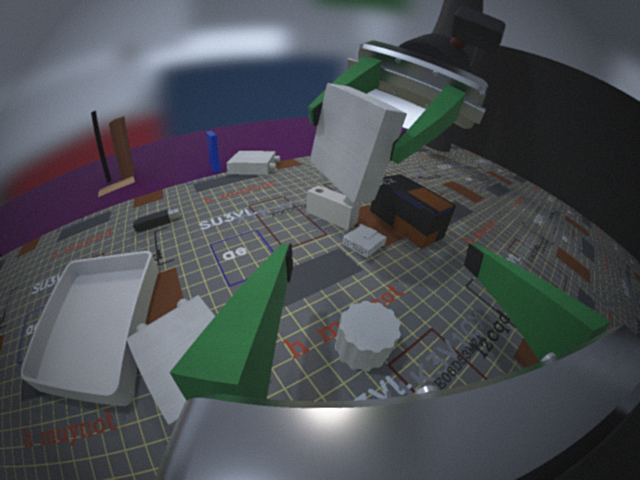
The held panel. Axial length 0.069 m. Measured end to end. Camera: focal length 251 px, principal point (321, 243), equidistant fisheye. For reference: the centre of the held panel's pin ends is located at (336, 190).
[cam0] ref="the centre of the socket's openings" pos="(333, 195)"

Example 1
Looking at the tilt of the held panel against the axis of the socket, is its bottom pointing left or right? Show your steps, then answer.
Bottom at (336, 190)
50 mm back along its center line: (355, 124)
If it were straight, that would be at (343, 120)
The difference has a component of 12.4 px right
At about 1.6 px/mm, that's 12.4 / 1.6 = 7.8 mm
Its upper end leans asin(7.8 / 50) = 9° that way, so its bottom points left
Answer: left

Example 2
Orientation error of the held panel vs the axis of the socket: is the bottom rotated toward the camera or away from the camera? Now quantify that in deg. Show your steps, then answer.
If it were straight, the held panel would be seen about 65° from end-on
It's seen about 60° from end-on
Its upper end leans 65 - 60 = 5° toward the camera, so its bottom points away from the camera
Answer: away, 5 degrees

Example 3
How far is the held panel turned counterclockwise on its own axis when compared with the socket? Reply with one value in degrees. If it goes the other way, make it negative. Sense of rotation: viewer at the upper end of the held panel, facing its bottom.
-21

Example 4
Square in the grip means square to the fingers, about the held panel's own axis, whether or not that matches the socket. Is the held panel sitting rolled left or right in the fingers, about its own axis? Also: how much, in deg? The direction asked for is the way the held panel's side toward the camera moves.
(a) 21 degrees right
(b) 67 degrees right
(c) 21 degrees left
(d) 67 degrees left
c

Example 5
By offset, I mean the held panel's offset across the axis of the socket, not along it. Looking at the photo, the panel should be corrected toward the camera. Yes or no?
No

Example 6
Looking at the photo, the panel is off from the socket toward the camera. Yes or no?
Yes
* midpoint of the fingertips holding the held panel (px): (350, 133)
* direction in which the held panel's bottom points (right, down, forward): [-0.21, 0.71, 0.68]
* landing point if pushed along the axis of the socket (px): (332, 228)
